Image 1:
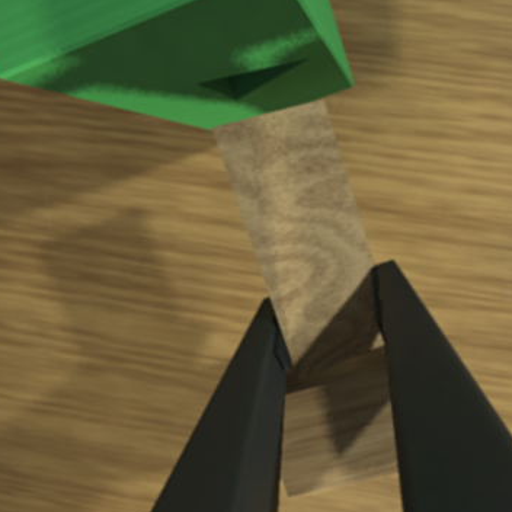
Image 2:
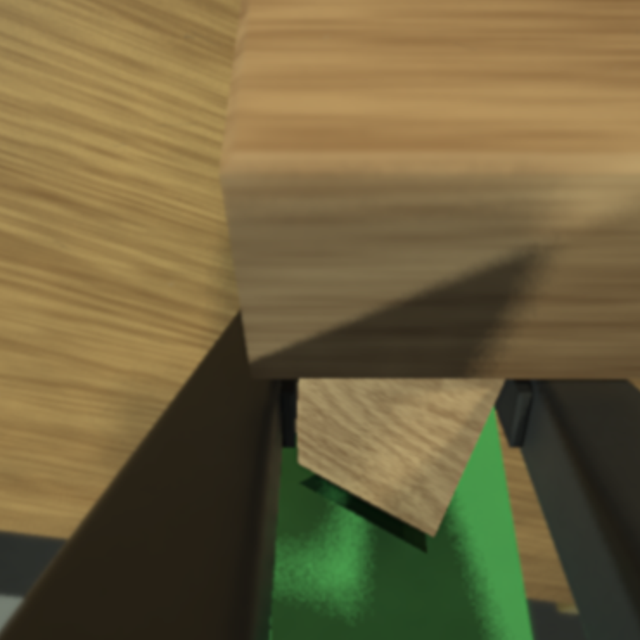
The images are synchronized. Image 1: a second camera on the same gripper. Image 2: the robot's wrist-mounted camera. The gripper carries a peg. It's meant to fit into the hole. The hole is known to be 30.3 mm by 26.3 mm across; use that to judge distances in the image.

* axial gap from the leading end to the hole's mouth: 10.3 mm
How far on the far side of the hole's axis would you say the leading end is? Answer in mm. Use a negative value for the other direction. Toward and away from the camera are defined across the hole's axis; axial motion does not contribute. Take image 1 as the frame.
-0.1
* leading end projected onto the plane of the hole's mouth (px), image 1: (247, 81)
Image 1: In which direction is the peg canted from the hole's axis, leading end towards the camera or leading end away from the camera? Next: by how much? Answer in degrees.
0°
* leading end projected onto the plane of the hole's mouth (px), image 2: (380, 483)
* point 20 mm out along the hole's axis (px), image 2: (388, 442)
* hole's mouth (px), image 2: (380, 483)
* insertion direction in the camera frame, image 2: [0.00, 0.56, 0.83]
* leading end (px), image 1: (261, 121)
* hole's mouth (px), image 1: (248, 81)
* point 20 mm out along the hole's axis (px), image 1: (273, 158)
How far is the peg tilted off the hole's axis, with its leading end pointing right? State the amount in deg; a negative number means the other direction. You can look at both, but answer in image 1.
0
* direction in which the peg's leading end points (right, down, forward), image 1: [-0.30, -0.94, -0.17]
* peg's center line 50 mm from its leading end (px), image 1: (320, 302)
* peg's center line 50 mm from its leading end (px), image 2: (413, 316)
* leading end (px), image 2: (384, 463)
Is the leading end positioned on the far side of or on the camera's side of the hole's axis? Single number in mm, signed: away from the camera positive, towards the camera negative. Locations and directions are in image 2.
-0.1
